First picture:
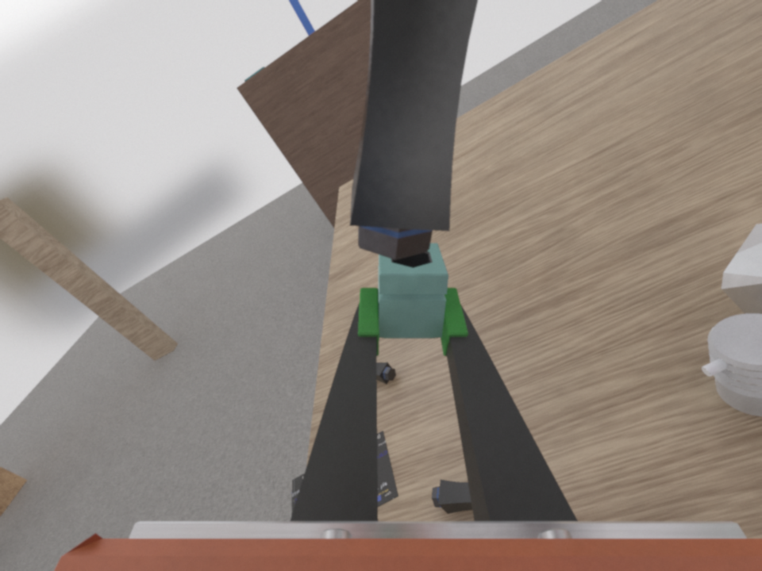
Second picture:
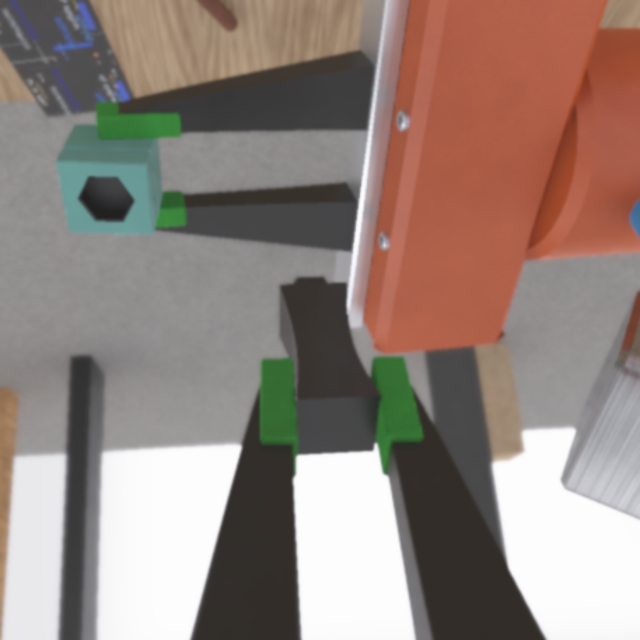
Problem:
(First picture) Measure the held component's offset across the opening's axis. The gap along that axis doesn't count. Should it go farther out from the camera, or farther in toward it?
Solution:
Farther out from the camera, 49 mm.

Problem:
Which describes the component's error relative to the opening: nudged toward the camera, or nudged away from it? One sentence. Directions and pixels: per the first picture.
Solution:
It's nudged toward the camera.

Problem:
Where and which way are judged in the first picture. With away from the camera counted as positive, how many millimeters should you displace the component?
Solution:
49 mm

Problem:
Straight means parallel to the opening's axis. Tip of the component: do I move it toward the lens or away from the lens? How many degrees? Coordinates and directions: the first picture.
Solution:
Toward the lens, 3°

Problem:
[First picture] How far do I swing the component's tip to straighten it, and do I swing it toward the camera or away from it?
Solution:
3°, toward the camera

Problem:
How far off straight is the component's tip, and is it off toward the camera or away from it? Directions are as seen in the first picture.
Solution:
3°, away from the camera

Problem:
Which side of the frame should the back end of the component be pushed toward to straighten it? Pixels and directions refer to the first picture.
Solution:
Left

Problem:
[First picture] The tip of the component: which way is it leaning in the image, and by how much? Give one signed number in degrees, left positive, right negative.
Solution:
4°

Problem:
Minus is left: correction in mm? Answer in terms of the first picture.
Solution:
4 mm

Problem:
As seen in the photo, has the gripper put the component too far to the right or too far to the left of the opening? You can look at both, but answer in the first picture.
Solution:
It has put it too far to the left.
